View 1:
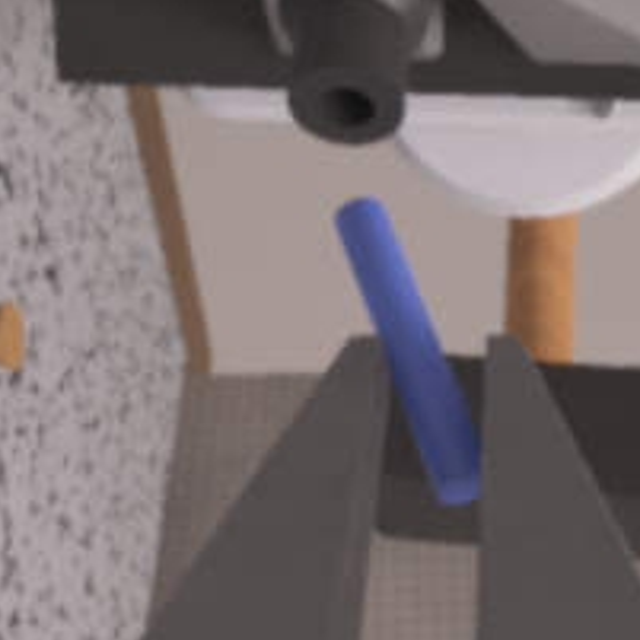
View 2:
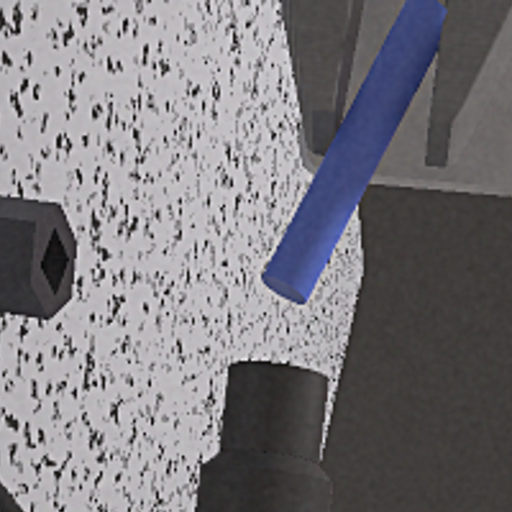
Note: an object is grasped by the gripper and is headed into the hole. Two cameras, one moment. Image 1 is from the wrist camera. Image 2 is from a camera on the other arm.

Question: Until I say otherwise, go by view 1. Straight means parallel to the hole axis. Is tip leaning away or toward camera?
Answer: away
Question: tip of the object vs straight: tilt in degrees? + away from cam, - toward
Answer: +7°
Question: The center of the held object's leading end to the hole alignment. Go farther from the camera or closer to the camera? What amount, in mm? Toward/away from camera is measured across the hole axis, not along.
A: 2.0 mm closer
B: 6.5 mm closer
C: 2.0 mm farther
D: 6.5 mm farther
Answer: B
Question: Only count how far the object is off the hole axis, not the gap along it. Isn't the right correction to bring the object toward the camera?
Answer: Yes
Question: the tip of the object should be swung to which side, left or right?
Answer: right
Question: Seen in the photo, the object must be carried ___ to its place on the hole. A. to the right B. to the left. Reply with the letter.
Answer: B
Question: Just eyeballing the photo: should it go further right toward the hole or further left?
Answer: It should go further left.
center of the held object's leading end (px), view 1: (359, 216)
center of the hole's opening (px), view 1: (346, 107)
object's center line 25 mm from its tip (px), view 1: (457, 465)
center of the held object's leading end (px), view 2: (283, 290)
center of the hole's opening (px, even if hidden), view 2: (279, 373)
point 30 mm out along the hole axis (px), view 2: (318, 45)
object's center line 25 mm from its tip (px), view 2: (418, 32)
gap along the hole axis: 5.7 mm
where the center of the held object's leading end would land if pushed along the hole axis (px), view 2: (275, 356)
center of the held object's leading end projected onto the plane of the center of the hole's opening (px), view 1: (362, 160)
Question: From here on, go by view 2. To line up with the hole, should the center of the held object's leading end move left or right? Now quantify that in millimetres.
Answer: right, 0.5 mm
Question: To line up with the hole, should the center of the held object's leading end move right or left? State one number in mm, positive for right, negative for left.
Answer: 0.5
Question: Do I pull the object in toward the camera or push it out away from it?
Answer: Push it out away from the camera, 6.6 mm.
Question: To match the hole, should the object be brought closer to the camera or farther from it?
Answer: Farther
